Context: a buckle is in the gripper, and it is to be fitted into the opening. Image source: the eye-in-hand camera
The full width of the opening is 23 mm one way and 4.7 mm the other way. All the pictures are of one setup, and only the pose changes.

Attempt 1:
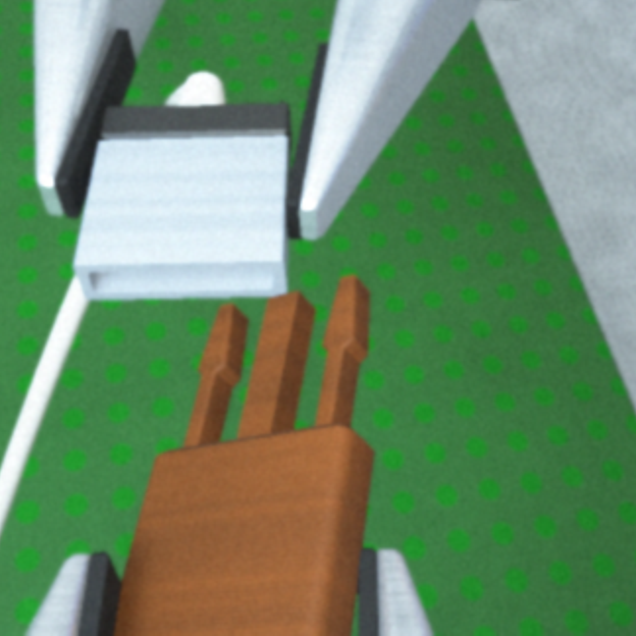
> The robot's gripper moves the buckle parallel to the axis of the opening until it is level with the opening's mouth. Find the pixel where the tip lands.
(293, 277)
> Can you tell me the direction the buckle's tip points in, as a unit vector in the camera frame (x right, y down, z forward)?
[0.14, -0.69, 0.71]
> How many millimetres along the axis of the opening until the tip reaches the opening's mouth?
3.3 mm

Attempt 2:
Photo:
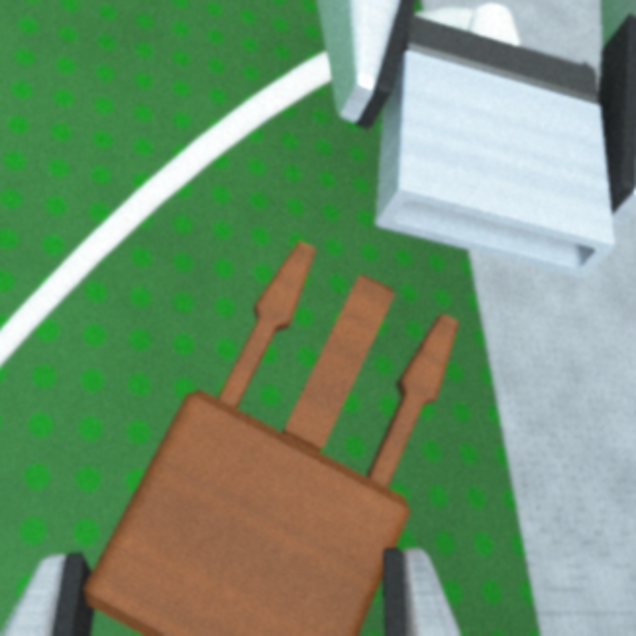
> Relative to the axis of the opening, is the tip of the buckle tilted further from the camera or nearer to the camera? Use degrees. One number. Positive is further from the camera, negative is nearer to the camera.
-14
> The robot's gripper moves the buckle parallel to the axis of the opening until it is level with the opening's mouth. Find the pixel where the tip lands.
(377, 256)
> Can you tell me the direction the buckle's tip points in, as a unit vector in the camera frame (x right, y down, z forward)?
[0.43, -0.81, 0.40]
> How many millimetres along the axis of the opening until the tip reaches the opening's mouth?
3.8 mm

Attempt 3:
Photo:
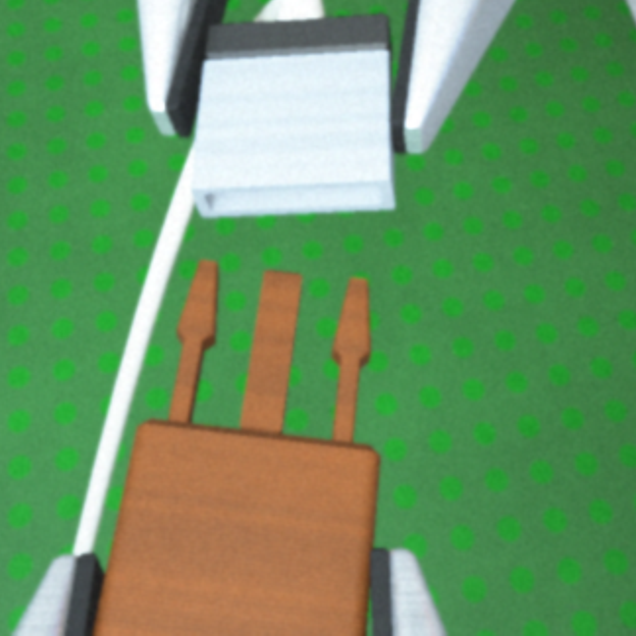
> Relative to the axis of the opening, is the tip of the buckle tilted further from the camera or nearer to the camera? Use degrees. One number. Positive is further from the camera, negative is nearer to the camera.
0
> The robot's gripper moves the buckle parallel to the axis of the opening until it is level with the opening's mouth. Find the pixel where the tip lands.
(288, 180)
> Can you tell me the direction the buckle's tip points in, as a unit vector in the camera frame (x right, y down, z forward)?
[0.10, -0.80, 0.59]
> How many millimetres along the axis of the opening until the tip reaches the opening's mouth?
13.3 mm
